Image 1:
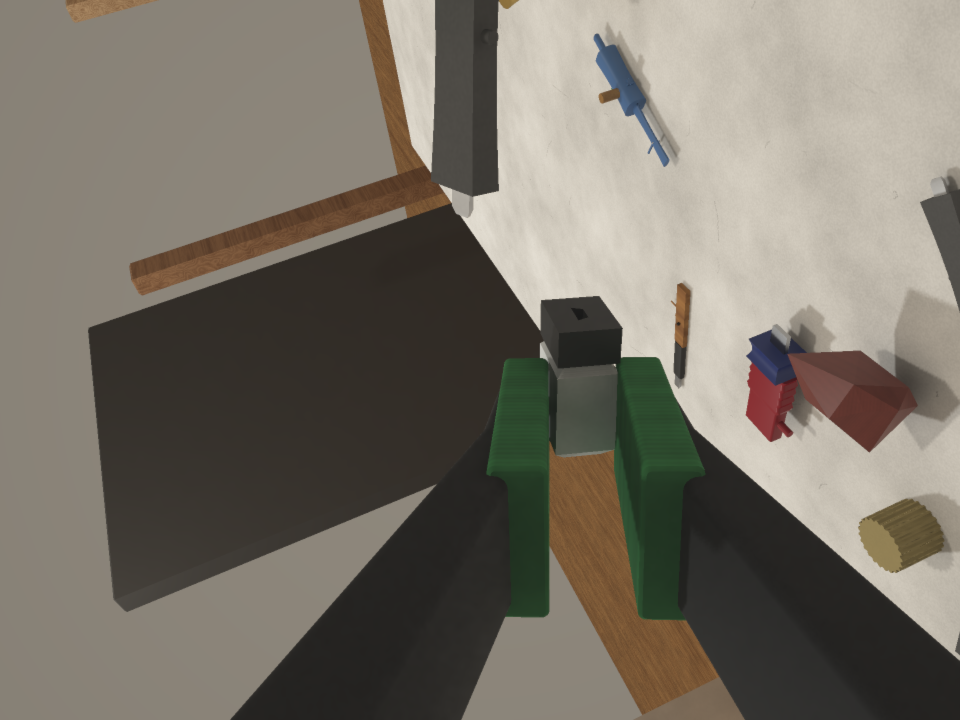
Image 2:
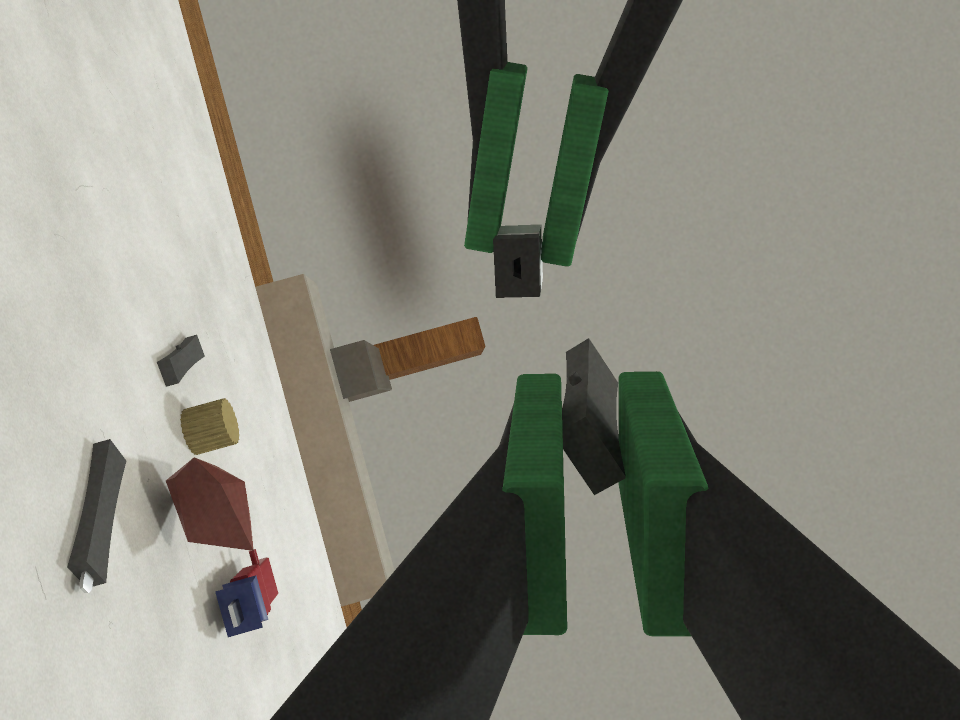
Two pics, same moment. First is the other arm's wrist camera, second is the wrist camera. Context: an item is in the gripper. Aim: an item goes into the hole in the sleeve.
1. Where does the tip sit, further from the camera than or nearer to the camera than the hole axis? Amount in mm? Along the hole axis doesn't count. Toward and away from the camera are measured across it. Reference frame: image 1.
15.0 mm further

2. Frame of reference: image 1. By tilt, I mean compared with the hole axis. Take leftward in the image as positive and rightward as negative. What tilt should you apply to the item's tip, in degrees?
-2.3°

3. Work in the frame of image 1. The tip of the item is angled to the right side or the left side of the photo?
It is angled to the left side.

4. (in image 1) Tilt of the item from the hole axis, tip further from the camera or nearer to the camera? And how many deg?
1.3° further

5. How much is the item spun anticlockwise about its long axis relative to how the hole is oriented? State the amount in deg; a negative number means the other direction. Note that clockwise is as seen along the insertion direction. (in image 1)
31.6

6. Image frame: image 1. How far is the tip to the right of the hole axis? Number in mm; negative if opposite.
-19.2

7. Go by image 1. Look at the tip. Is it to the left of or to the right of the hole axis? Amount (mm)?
19.2 mm left
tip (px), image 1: [464, 215]
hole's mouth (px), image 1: [580, 313]
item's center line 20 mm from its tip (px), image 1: [465, 94]
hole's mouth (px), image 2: [516, 268]
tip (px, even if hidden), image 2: [592, 360]
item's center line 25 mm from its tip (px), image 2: [591, 397]
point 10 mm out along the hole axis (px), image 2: [513, 277]
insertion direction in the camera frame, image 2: [0.10, -0.29, 0.95]
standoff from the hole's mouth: 11.8 mm
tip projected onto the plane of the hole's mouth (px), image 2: [590, 345]
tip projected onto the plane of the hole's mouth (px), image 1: [465, 279]

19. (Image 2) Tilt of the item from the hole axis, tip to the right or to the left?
right

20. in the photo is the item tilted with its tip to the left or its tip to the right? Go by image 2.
right
